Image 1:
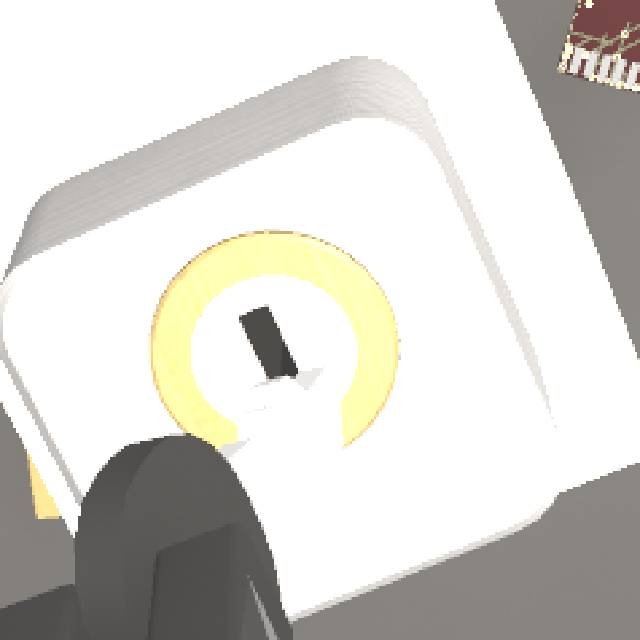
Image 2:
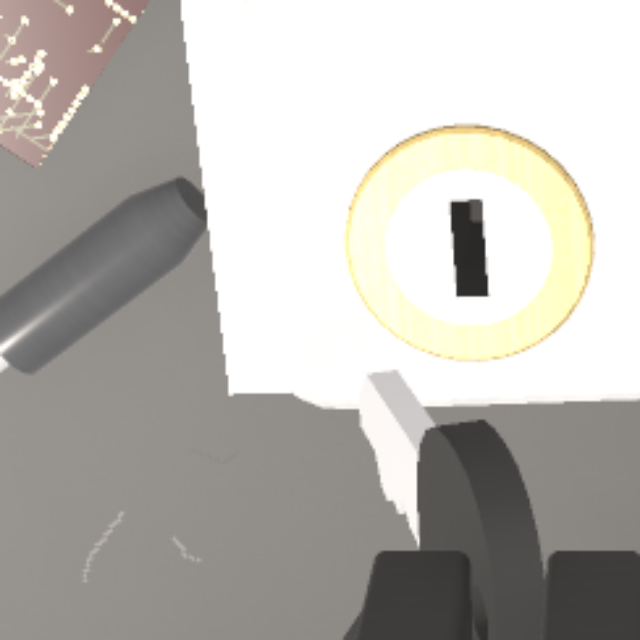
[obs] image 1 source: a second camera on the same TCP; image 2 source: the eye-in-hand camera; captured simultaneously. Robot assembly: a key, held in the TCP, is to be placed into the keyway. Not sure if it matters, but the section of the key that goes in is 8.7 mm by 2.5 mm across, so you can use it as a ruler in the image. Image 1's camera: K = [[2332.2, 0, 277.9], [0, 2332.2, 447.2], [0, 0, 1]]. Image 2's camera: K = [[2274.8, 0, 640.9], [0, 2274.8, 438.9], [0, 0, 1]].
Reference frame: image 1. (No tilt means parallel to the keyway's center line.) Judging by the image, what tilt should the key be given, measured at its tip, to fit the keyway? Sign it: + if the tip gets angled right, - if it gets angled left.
-18°

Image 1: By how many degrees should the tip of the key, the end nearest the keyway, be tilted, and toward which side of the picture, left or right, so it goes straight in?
18° to the left

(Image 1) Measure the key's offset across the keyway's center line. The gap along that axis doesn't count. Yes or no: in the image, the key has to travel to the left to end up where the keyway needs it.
Yes

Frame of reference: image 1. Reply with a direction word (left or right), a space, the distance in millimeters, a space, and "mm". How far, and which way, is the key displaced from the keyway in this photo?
right 3.8 mm

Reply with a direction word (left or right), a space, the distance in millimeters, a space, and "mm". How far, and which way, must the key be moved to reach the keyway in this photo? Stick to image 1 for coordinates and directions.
left 3.8 mm

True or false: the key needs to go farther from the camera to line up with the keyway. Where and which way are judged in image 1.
True

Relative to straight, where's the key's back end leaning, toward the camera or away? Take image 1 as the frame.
It's leaning away from the camera.

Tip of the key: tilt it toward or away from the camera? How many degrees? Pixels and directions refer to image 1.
Away, 9°

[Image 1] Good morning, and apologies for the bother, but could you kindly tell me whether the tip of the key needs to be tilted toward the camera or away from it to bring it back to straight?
Away
